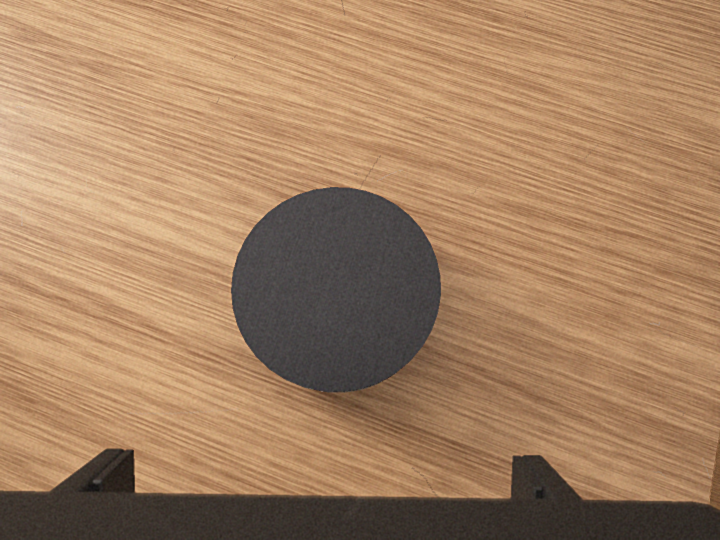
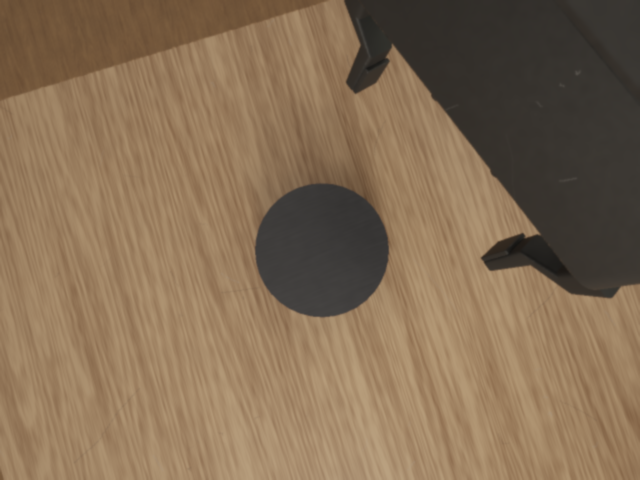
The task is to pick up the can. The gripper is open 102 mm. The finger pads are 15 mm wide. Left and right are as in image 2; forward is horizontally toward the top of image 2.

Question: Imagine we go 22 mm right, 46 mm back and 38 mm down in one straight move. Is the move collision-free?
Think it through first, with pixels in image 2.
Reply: Path of the gripper's tip: [426, 168] to [445, 260]
Height above the table: 83 mm to 45 mm
Nothing is in the way.
Answer: Yes
